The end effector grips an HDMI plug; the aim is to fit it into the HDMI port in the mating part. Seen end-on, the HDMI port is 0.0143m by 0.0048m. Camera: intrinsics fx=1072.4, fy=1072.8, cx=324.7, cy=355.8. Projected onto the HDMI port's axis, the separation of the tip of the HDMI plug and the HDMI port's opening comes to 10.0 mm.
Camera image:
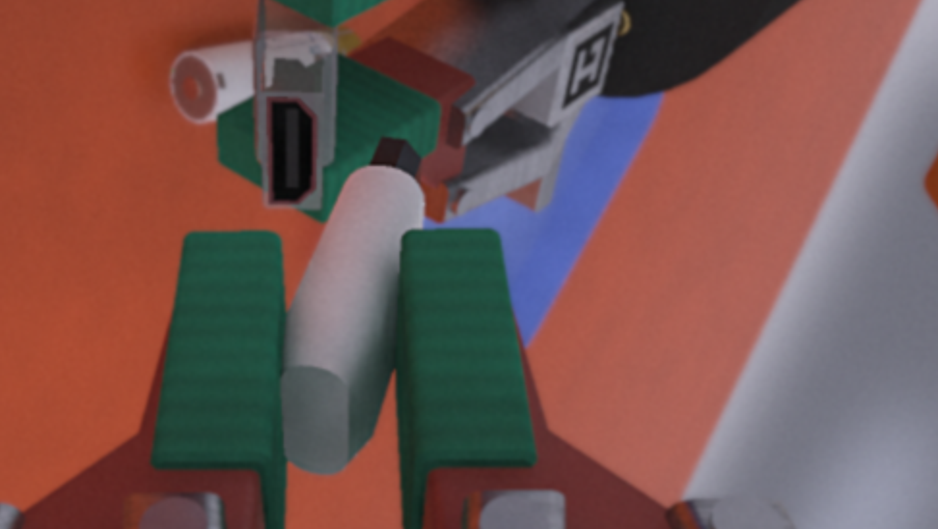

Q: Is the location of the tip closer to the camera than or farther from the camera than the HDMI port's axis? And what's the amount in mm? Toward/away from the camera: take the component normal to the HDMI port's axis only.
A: 2 mm closer
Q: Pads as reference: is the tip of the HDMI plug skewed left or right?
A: right
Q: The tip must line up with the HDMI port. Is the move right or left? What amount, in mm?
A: 12 mm left
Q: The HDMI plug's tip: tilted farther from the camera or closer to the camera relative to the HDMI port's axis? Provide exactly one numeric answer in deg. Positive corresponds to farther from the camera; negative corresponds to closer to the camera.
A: 6
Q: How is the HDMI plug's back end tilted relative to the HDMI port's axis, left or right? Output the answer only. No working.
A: left
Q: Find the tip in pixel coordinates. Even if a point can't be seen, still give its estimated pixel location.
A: (399, 193)
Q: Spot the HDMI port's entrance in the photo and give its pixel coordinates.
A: (292, 153)
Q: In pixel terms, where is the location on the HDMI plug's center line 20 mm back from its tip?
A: (359, 302)
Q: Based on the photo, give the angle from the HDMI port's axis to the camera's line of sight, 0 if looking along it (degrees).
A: 36
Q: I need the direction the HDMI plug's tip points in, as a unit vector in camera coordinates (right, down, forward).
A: [0.25, -0.64, 0.73]
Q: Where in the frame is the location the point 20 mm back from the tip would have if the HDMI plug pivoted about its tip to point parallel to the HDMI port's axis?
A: (407, 321)
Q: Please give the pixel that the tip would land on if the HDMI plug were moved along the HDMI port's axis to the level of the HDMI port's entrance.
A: (396, 140)
